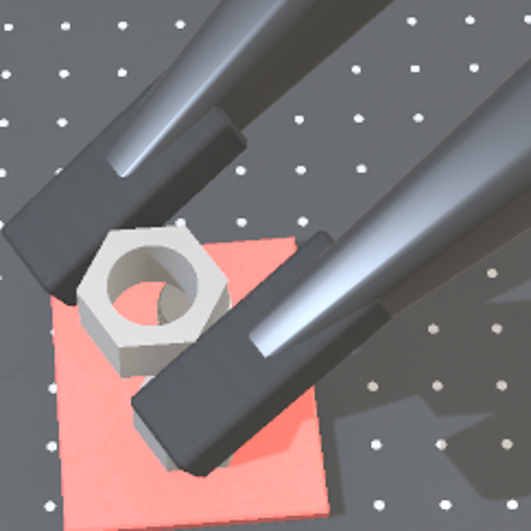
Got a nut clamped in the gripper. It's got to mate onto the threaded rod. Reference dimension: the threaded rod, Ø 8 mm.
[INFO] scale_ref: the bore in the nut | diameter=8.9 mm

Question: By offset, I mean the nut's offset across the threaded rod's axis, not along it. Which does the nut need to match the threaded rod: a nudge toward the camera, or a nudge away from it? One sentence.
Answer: It needs a nudge away from the camera.

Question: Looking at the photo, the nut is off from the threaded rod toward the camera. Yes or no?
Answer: Yes

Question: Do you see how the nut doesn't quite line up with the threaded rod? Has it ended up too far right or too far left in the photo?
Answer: It's ended up too far left.

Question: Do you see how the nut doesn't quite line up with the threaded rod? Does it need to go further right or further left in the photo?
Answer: It needs to go further right.
